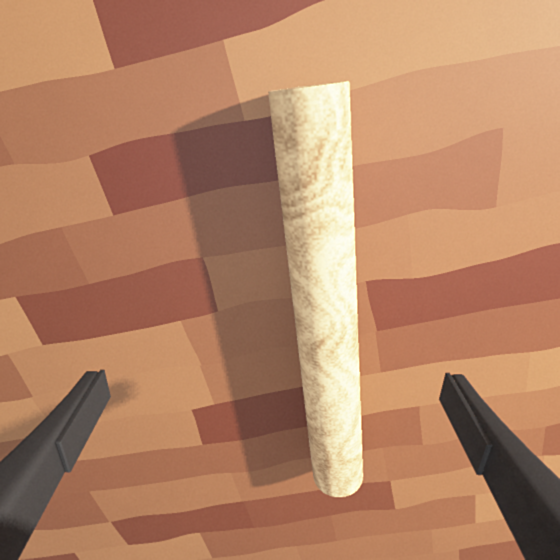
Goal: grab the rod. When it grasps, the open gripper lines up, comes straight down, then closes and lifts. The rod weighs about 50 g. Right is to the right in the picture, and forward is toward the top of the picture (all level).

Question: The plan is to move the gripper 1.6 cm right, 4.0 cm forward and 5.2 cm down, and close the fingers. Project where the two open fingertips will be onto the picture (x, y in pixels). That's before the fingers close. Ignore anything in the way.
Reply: (191, 187) and (452, 190)

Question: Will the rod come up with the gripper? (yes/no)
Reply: yes
